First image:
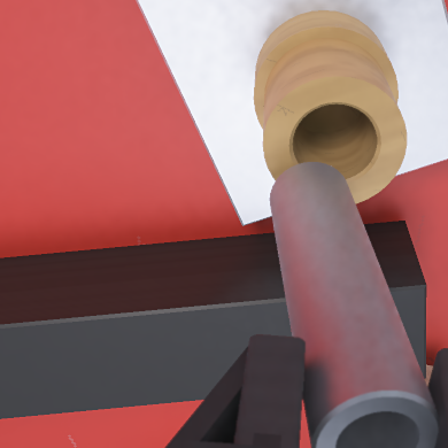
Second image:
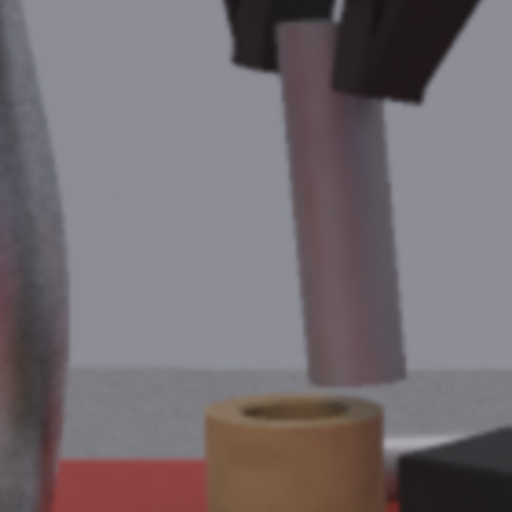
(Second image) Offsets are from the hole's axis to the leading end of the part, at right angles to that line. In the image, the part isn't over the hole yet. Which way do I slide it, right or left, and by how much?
Left, 8.4 mm
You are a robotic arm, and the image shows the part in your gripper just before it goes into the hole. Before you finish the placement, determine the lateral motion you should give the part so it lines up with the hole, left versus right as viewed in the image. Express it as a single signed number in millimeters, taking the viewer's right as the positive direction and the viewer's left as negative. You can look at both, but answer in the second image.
-8.4 mm
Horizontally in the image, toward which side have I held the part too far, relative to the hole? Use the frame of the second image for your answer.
The right.
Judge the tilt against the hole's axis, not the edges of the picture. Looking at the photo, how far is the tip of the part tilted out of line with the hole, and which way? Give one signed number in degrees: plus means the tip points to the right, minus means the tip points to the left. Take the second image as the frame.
4°
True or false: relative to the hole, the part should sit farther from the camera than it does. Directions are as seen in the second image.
False
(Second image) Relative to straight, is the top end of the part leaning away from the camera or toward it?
It leans 4 degrees away from the camera.
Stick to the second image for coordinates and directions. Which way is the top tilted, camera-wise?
Away from the camera.
